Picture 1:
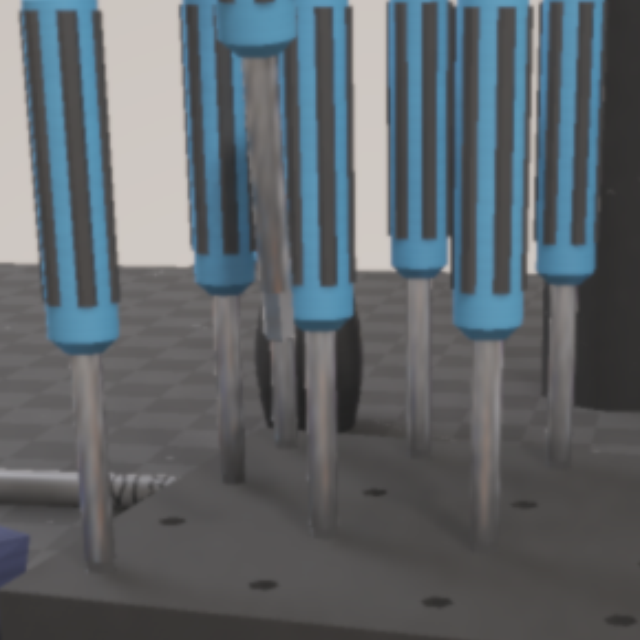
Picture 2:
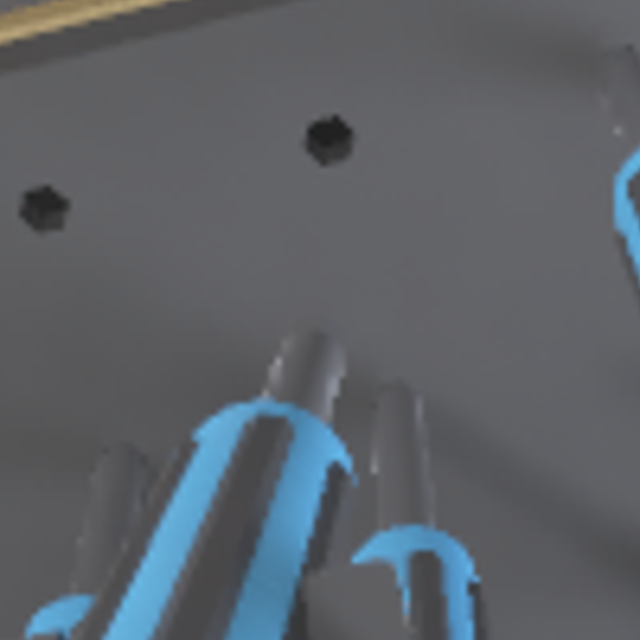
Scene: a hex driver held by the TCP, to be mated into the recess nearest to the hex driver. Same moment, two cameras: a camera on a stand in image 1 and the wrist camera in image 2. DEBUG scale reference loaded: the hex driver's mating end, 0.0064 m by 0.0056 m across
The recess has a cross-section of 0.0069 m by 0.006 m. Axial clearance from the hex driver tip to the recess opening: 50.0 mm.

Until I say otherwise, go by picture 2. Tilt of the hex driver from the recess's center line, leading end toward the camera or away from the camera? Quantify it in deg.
away, 10.3 degrees
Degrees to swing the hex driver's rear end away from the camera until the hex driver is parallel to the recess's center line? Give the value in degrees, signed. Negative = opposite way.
10.3
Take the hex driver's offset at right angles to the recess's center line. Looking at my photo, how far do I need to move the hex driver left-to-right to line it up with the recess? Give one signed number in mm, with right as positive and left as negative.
+1.6 mm
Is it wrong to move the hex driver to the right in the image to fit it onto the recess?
No
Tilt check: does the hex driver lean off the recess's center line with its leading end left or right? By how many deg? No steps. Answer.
right, 4.2 degrees
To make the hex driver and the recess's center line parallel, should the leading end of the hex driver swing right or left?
left
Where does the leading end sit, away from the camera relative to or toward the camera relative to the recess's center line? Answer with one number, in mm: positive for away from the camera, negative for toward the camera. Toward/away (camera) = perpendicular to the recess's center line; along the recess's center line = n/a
6.1
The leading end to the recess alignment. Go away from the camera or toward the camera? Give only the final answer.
toward
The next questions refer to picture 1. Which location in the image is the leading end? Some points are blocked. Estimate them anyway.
(279, 336)
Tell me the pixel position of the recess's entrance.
(264, 585)
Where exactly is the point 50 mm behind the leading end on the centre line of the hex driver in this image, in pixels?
(260, 74)
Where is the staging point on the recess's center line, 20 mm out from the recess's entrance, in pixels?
(260, 490)
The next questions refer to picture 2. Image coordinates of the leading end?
(318, 339)
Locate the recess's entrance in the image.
(329, 141)
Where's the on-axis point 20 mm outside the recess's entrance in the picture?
(330, 192)
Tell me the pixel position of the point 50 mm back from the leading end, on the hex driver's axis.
(273, 465)
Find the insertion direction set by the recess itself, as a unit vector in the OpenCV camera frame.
[0.08, -0.32, 0.94]
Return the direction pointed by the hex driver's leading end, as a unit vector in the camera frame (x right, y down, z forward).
[0.16, -0.14, 0.98]
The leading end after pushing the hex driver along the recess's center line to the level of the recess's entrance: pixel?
(317, 187)
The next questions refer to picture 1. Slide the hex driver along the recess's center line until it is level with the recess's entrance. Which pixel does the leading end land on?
(286, 578)
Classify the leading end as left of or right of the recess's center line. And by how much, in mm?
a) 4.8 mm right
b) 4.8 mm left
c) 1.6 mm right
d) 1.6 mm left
a
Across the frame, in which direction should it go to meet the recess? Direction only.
left
